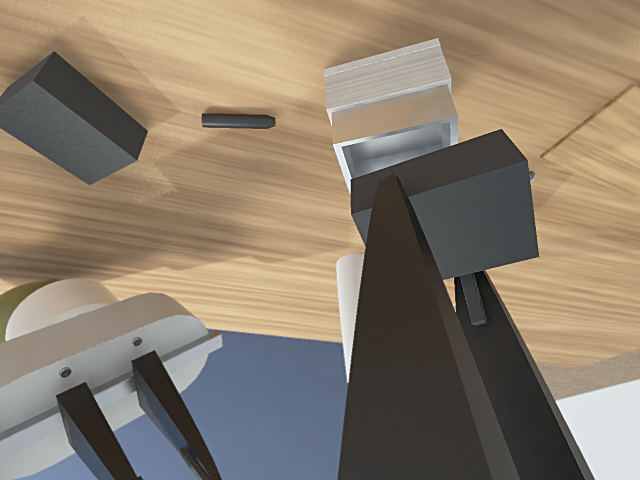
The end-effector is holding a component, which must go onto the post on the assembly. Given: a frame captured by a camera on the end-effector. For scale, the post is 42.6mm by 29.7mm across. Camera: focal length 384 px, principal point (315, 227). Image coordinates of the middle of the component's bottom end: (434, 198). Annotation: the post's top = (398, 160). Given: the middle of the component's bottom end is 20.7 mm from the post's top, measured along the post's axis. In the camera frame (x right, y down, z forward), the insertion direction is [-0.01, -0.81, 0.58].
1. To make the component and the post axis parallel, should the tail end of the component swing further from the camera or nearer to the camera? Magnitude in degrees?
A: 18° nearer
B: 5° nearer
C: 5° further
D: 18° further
D

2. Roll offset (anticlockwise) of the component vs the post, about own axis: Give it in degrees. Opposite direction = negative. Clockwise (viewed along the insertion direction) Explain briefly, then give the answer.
Across its leading end, its midline runs from (366, 218) to (508, 176)
Matched to the post, that would run from (364, 212) to (509, 183)
So it's rolled about 7° anticlockwise
=> +7

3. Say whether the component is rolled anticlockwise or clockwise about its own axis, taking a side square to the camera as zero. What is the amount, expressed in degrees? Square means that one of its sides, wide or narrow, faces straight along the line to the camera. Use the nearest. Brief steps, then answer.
Across its leading end, its midline runs from (366, 218) to (508, 176)
Square to the camera, that would run from (367, 220) to (508, 173)
So it's rolled about 2° clockwise
=> 2° clockwise

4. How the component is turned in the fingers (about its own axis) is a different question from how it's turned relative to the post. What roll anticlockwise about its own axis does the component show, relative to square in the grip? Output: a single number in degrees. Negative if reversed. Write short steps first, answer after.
Across its leading end, its midline runs from (366, 218) to (508, 176)
Square in the fingers, that would run from (377, 234) to (500, 156)
So it's rolled about 20° clockwise
=> -20

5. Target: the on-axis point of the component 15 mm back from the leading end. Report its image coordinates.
(443, 225)

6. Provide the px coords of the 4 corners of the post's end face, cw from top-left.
(332, 144), (458, 116), (457, 175), (350, 196)

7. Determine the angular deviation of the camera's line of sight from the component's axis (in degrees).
34

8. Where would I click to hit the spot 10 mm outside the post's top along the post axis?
(401, 180)

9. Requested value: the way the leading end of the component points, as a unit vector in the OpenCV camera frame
[0.06, -0.59, 0.80]

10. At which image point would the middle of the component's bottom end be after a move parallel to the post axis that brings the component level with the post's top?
(423, 155)

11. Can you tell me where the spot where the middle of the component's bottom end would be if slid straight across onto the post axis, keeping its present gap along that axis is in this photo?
(406, 204)
